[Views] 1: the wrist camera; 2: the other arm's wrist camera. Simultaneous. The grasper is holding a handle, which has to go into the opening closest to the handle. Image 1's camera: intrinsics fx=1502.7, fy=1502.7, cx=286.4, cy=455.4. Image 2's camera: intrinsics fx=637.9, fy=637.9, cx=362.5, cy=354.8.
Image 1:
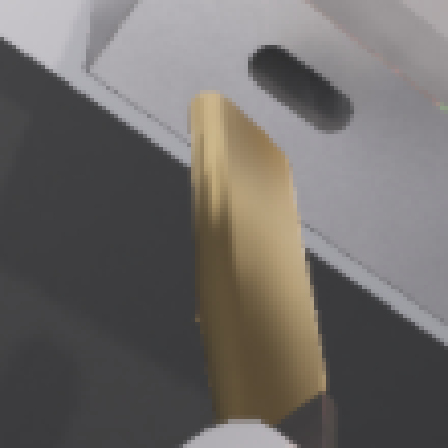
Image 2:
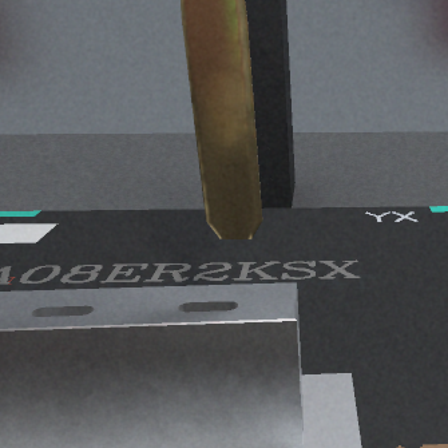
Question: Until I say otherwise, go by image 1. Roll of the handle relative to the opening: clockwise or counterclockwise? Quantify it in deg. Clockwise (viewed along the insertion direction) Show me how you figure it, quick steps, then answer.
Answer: Across its leading end, its midline runs from (230, 131) to (247, 115)
Matched to the opening, that would run from (231, 131) to (245, 114)
So it's rolled about 7° clockwise
Answer: clockwise, 7°

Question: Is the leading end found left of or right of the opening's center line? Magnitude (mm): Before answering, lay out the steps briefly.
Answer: Leading end at (238, 123), opening at (301, 89)
Gap along the axis ≈ 15.7 mm
Pushed straight in, it lands at (233, 68)
Its miss has a component of 64.1 px left
Scale that way ≈ 8.88 px/mm
Offset = 64.1 / 8.88 = 7.2 mm
Answer: left, 7.2 mm

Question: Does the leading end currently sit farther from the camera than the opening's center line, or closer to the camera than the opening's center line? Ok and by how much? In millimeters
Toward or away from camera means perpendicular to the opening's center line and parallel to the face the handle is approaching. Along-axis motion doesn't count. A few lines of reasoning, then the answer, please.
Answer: Image 1: leading end at (238, 123), opening at (301, 89)
Image 2: leading end at (235, 237), opening at (208, 306)
Let g be the gap along the axis, d the offset away from image 1's camera, and s the offset to the right in image 1
s ≈ -7.2 mm
In image 1 it looks 2.0 mm out along the axis: 0.37 g + 0.93 d + 0.05 s = 2.0
In image 2 it looks 14.9 mm out along the axis: 0.91 g + 0.33 d - 0.25 s = 14.9
Solving: g = 15.7 mm, d = -3.7 mm
Answer: closer, 3.7 mm
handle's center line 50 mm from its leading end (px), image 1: (265, 379)
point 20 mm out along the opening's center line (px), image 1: (315, 162)
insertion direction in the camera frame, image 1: [-0.07, -0.57, 0.82]
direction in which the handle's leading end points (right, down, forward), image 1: [-0.07, -0.57, 0.82]
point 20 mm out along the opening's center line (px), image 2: (197, 223)
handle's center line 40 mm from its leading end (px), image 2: (216, 41)
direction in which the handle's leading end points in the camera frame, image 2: [0.00, 0.87, 0.49]
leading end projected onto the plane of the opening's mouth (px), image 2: (242, 300)
